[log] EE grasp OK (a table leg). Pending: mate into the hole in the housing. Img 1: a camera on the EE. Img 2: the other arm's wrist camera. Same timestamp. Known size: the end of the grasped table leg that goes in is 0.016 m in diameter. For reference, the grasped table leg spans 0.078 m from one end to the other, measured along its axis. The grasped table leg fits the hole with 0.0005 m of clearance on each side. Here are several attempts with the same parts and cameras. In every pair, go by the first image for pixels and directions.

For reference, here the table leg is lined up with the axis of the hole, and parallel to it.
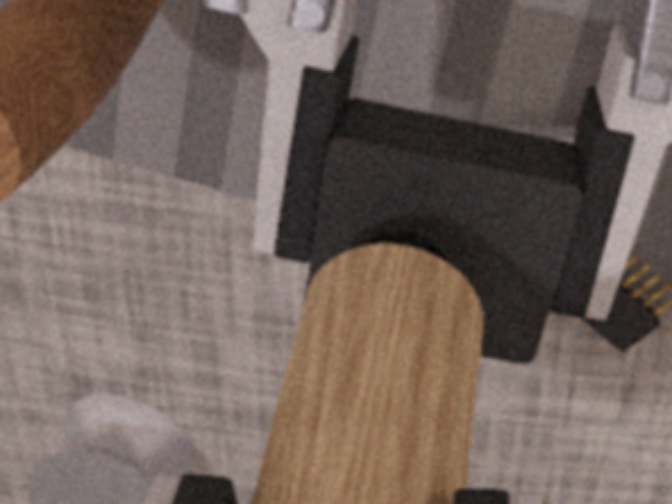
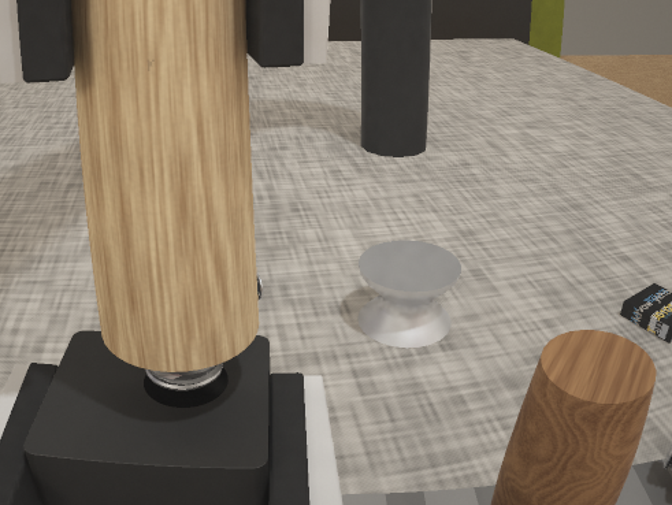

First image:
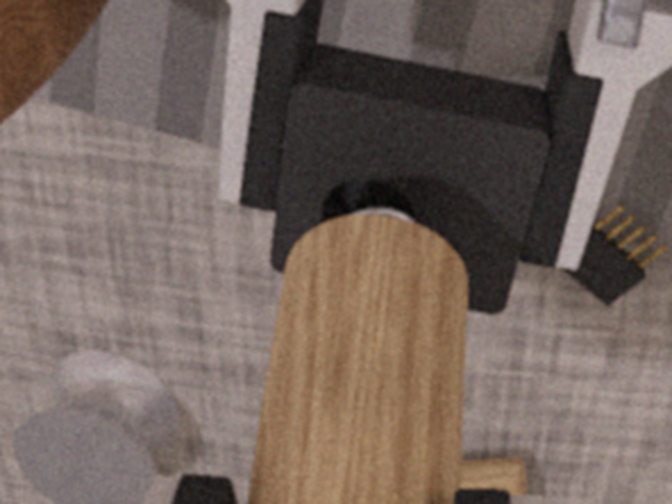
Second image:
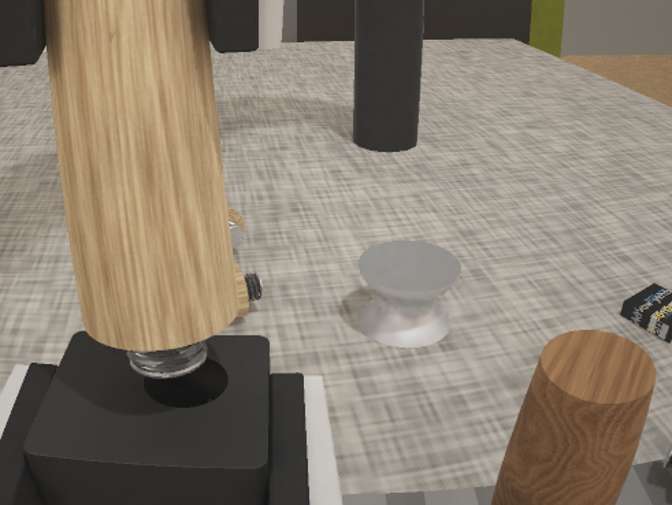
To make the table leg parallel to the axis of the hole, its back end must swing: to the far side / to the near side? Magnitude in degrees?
6 degrees to the near side

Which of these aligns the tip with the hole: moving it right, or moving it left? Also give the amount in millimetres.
2.9 mm left
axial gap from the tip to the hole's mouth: 5.5 mm

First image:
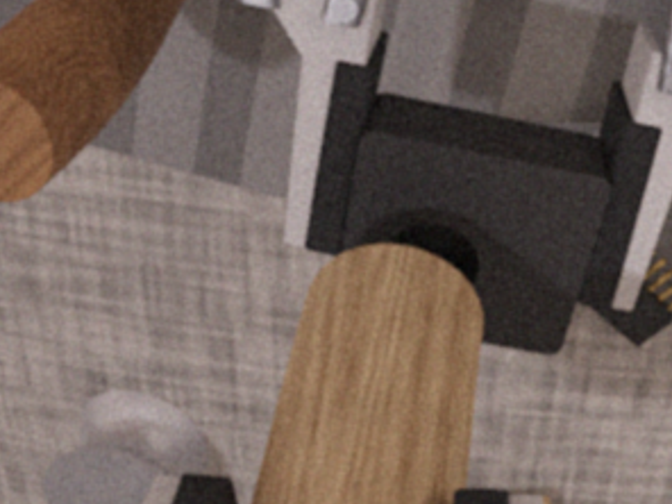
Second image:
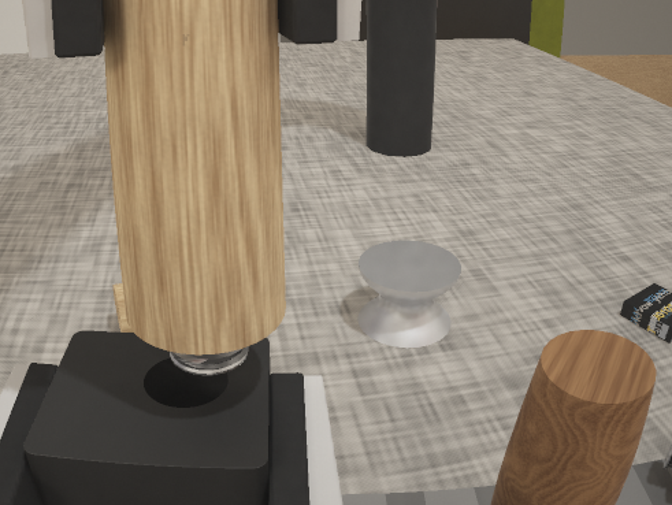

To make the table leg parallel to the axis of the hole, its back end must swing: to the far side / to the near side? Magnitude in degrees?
0 degrees

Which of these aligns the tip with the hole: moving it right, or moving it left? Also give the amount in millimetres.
5.1 mm right
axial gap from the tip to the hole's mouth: 6.7 mm

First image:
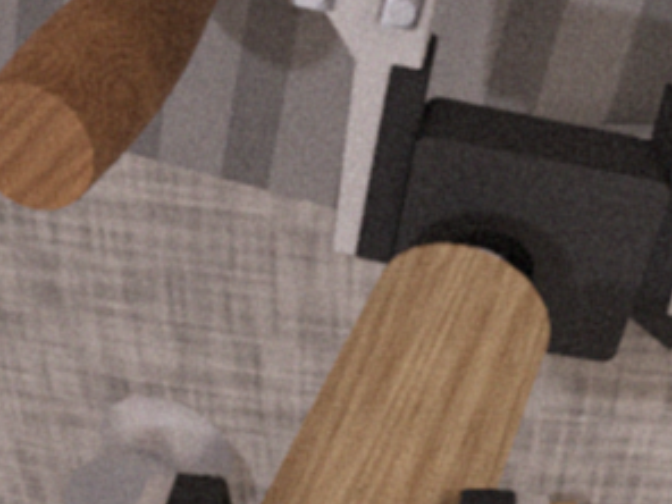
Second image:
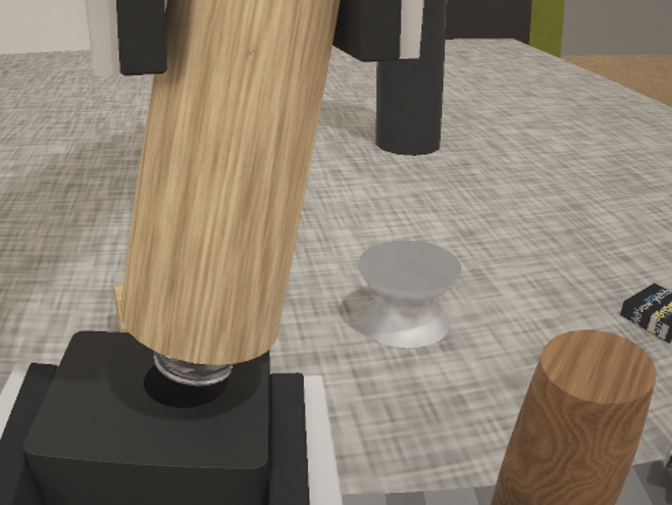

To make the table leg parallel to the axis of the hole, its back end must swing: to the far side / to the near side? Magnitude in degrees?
2 degrees to the near side

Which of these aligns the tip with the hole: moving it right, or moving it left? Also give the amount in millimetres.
1.7 mm right
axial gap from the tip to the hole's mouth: 4.6 mm

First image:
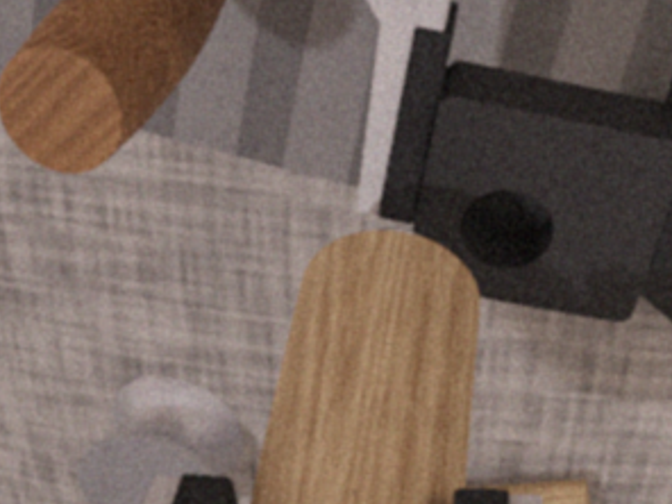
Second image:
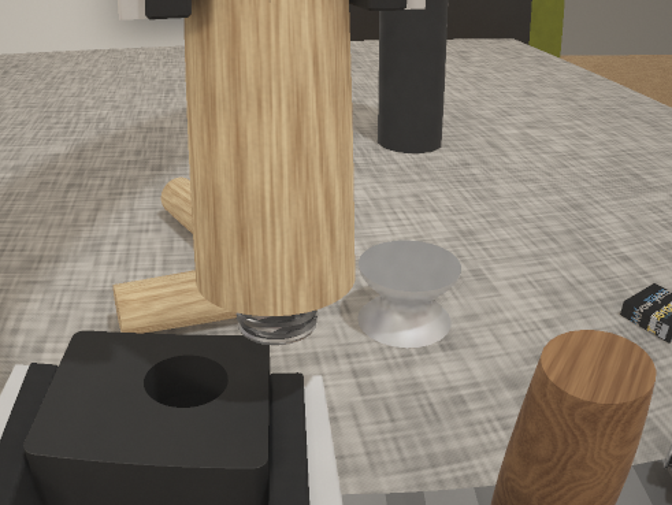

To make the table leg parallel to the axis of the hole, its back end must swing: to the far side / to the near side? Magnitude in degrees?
4 degrees to the near side

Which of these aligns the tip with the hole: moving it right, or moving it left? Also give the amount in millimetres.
18.7 mm right
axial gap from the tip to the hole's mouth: 10.9 mm

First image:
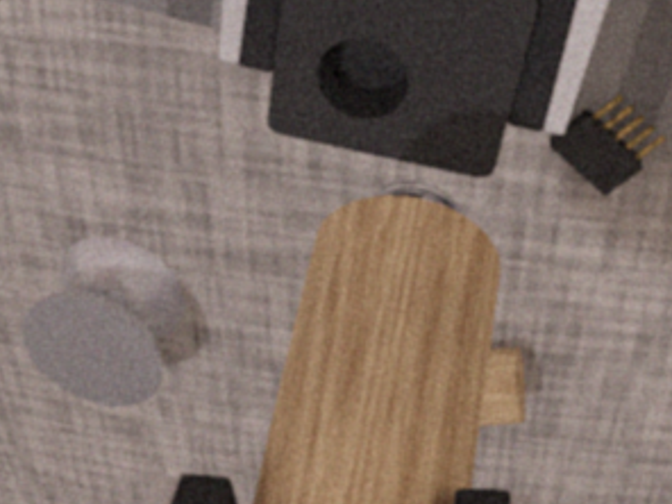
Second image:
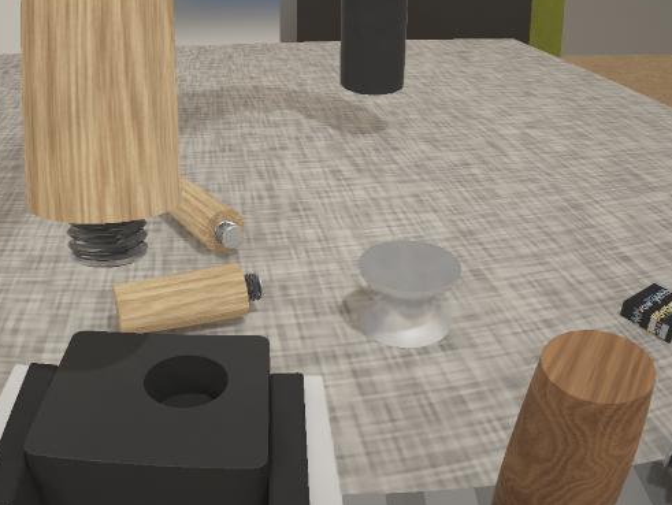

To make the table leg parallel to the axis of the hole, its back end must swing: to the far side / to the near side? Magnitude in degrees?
9 degrees to the near side

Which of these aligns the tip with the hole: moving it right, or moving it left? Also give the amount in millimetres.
14.7 mm left
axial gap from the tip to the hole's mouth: 24.7 mm
